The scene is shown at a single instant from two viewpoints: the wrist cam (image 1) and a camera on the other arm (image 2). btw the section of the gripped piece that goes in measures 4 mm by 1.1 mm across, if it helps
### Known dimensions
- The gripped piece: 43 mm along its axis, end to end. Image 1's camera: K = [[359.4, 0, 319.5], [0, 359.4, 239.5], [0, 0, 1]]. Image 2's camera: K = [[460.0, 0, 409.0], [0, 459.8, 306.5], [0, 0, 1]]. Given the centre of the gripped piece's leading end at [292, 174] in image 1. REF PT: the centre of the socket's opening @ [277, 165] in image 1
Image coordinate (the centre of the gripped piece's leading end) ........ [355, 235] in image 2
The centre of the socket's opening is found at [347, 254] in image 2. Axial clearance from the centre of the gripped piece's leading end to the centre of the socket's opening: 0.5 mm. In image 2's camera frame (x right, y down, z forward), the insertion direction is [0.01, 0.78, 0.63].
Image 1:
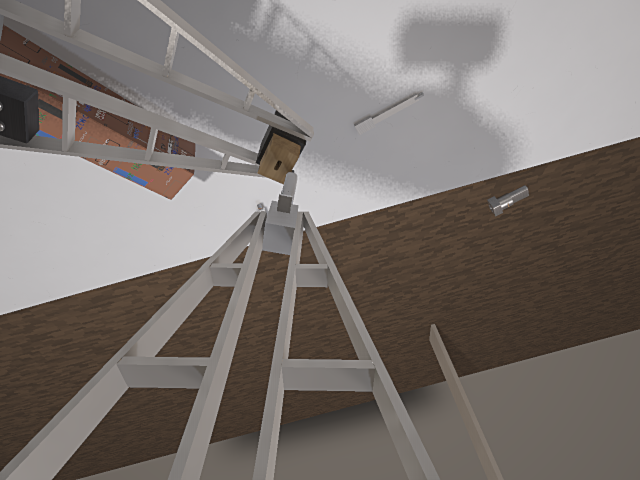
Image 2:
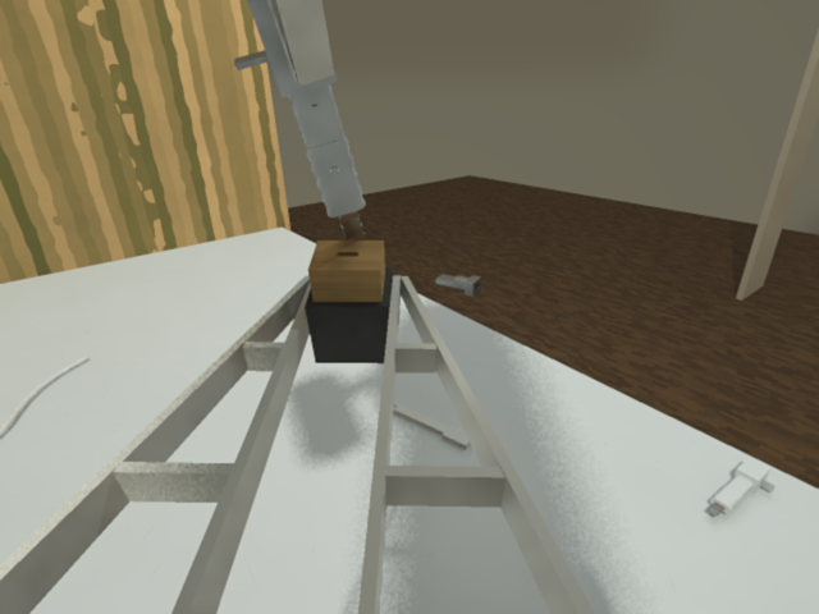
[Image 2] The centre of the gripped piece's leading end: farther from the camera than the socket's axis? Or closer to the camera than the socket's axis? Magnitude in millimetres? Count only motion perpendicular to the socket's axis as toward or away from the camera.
Farther, 6 mm

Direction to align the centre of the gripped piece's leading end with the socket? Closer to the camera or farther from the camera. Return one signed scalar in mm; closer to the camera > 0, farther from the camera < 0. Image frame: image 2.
6

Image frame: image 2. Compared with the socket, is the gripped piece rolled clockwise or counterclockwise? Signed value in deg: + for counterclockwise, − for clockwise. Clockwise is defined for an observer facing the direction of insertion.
17

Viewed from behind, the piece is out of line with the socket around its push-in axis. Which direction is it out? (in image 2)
Counterclockwise

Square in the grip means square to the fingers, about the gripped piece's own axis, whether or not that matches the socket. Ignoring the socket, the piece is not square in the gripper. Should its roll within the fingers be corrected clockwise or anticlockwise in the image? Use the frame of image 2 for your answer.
Anticlockwise

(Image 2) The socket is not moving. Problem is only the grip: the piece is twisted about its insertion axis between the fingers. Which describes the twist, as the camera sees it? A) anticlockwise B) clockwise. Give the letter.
B

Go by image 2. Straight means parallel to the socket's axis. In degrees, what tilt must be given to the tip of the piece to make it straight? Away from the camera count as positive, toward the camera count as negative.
-4°

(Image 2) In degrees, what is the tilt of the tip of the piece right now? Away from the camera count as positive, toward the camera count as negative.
+4°

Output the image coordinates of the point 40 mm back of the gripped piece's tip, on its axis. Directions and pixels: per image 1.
[279, 232]

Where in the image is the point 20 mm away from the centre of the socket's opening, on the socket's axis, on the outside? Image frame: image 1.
[271, 199]

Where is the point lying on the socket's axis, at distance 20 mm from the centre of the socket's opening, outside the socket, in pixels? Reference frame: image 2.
[336, 155]

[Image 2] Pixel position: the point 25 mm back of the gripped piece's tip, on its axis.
[317, 117]

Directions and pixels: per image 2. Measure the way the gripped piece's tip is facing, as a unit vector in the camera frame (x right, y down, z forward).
[0.17, 0.71, 0.69]

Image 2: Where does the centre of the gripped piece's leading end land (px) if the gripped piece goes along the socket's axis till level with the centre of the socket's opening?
[355, 237]

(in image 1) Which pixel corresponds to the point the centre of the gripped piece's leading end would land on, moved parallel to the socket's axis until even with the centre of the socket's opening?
[292, 174]

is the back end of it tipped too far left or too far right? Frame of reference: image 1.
left

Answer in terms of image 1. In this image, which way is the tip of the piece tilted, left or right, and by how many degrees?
Right, 2 degrees
